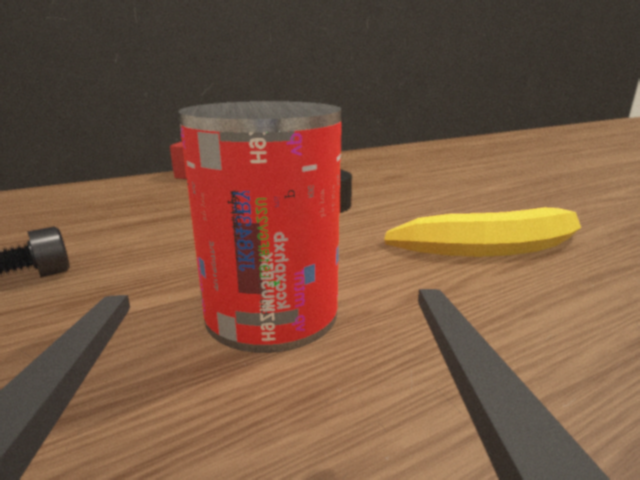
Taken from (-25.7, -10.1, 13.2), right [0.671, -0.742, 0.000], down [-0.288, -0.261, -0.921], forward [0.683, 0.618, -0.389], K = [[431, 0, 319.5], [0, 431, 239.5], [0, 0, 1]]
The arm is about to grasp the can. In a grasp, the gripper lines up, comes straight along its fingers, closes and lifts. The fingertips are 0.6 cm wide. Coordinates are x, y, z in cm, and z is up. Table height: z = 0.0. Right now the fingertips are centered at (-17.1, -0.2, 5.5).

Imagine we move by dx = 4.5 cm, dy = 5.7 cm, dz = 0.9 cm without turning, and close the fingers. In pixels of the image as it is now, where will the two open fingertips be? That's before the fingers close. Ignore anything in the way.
(161, 207) and (365, 205)

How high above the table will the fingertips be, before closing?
6.4 cm

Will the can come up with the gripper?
Yes
